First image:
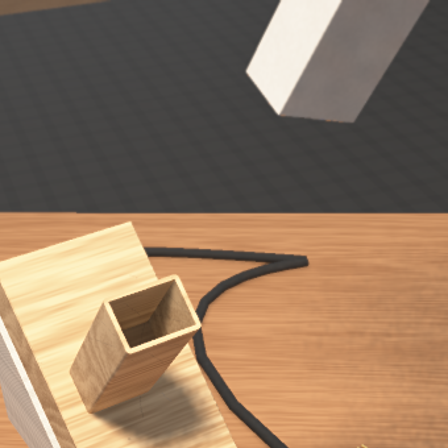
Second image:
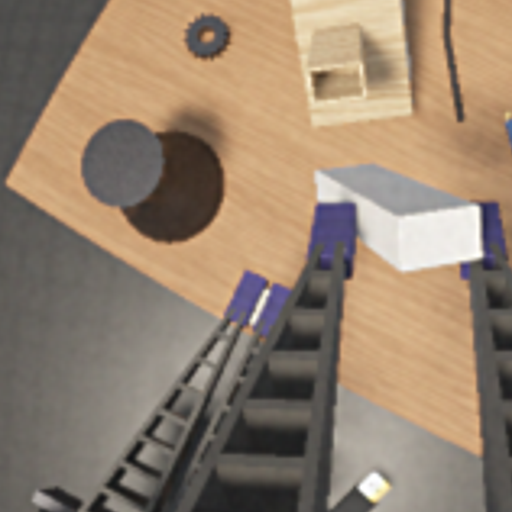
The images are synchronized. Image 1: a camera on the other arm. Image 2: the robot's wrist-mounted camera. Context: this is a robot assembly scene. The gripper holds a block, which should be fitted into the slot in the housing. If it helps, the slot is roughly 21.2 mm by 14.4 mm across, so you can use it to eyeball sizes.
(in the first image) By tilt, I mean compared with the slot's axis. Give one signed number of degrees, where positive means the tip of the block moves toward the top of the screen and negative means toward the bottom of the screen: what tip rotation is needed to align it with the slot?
24
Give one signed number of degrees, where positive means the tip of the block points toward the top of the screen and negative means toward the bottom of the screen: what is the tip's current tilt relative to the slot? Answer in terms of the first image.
-24
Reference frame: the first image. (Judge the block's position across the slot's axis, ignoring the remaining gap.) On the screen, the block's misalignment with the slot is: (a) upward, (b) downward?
(a) upward
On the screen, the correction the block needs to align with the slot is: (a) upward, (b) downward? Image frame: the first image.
(b) downward
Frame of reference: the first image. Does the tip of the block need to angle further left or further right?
Further right
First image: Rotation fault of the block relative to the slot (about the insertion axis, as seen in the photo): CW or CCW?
CW
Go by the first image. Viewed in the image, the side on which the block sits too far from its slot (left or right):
Right
